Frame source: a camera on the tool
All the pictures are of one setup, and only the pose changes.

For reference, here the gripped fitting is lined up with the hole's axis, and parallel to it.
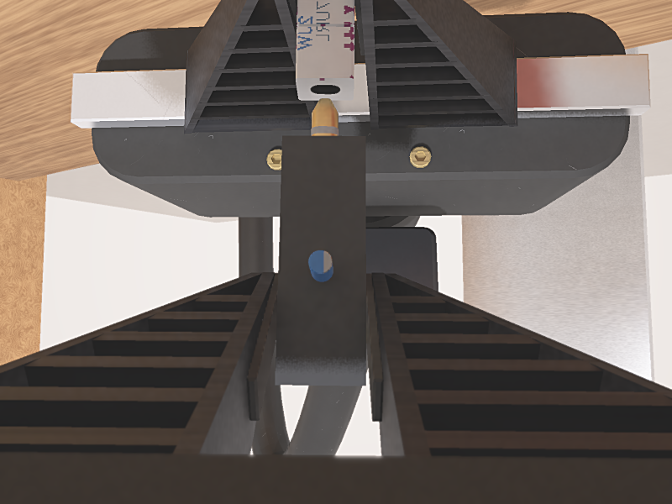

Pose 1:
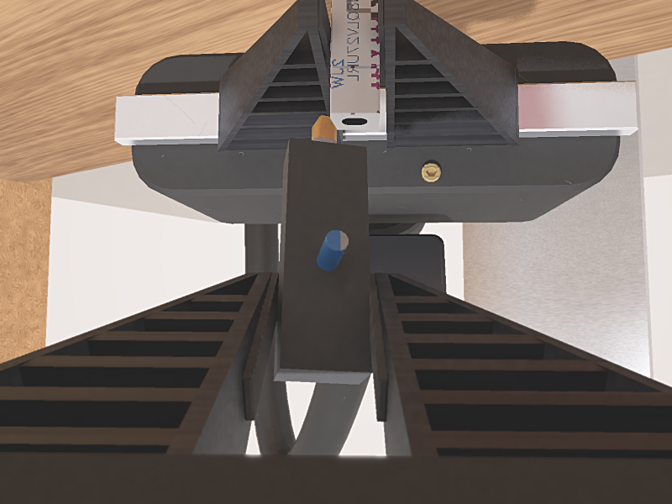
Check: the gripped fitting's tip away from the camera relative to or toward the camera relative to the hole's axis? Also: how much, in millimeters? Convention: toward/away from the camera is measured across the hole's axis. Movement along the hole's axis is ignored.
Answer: Toward, 8.2 mm
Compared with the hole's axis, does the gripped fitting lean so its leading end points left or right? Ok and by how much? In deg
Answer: 0°
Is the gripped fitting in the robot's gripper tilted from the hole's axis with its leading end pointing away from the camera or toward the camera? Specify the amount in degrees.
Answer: Away, 13°
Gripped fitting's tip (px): (324, 117)
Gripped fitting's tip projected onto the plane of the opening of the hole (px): (324, 100)
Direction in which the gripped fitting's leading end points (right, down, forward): [0.00, -0.91, 0.42]

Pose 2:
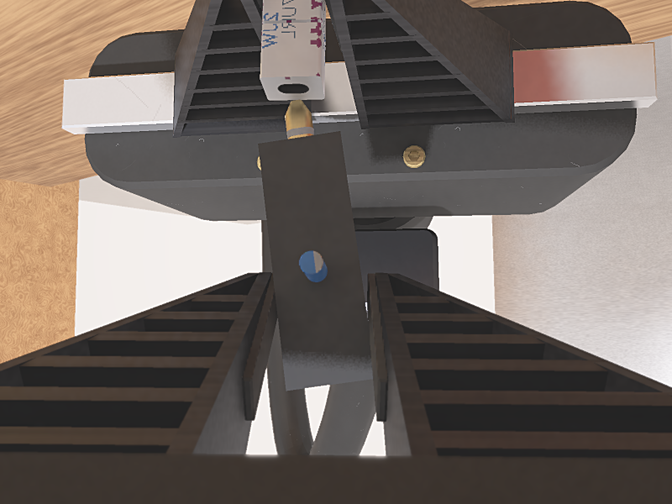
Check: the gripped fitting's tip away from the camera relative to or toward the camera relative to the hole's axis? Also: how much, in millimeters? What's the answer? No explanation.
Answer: Away, 3.5 mm
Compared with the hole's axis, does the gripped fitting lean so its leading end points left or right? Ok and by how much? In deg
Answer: Left, 8°
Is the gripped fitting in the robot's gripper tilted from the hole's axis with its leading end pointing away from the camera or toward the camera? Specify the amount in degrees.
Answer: Away, 1°
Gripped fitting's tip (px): (296, 101)
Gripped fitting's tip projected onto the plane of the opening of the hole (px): (296, 100)
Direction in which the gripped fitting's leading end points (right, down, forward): [-0.13, -0.97, 0.21]

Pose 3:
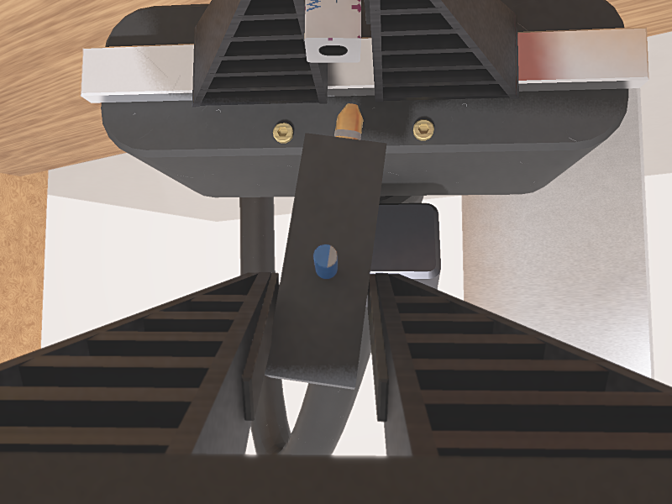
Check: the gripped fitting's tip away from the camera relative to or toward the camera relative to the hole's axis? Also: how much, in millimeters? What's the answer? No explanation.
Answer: Away, 0.2 mm
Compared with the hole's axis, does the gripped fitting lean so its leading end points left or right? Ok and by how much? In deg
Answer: Right, 8°
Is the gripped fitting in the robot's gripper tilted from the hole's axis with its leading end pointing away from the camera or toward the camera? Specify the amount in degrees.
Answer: Away, 3°
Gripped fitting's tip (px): (352, 105)
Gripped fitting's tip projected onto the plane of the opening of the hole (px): (352, 51)
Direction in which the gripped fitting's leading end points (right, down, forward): [0.14, -0.96, 0.26]
